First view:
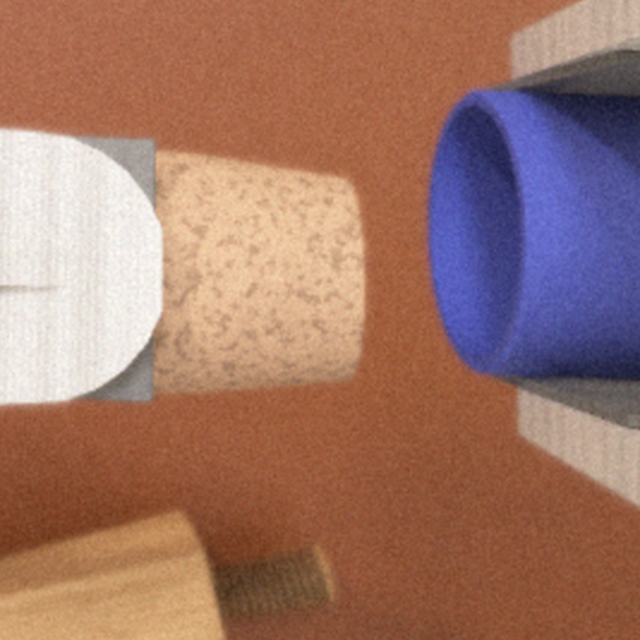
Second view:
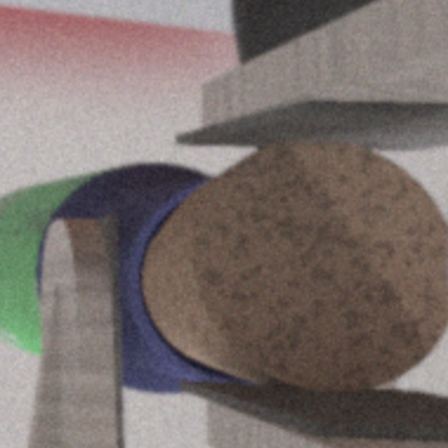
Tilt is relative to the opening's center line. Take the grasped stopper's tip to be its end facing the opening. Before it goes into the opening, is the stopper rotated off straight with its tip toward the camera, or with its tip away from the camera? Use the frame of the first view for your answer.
It's rotated with its tip toward the camera.

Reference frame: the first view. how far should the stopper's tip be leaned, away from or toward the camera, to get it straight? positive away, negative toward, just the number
+6°

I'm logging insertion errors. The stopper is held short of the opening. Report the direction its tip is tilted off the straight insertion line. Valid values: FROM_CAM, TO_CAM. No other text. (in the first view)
TO_CAM

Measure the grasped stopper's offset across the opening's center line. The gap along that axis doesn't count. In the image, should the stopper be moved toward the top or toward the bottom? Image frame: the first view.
Top
